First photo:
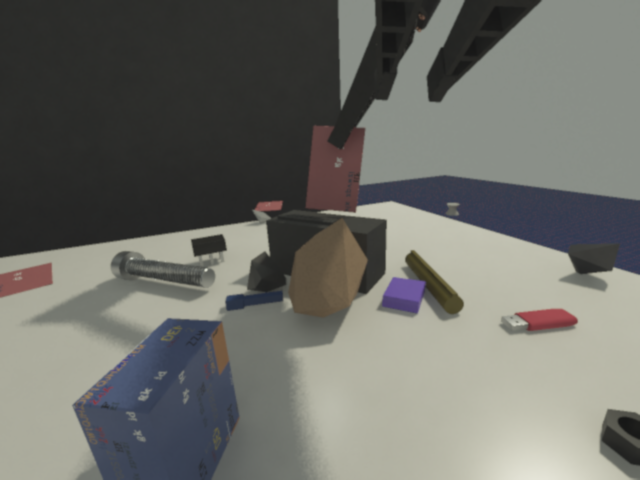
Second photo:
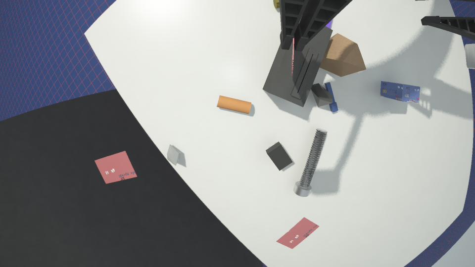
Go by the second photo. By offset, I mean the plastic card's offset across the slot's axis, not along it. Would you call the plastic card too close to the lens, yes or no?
Yes
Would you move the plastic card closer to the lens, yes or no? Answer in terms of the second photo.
No
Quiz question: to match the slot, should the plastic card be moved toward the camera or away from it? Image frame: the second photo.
Away from it
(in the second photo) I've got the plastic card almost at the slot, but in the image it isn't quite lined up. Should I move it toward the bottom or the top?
bottom
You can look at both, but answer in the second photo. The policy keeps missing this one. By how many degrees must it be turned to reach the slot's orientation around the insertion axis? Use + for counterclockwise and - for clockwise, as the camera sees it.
-19°
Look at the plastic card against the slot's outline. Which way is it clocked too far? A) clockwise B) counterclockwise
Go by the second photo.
B
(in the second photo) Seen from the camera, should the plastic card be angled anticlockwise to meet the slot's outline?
No
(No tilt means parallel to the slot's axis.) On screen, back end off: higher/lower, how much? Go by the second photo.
Higher, 8°
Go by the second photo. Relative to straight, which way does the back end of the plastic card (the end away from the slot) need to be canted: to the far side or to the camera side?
Far side
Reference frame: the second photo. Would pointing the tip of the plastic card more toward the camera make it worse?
No
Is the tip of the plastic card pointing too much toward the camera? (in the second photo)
No
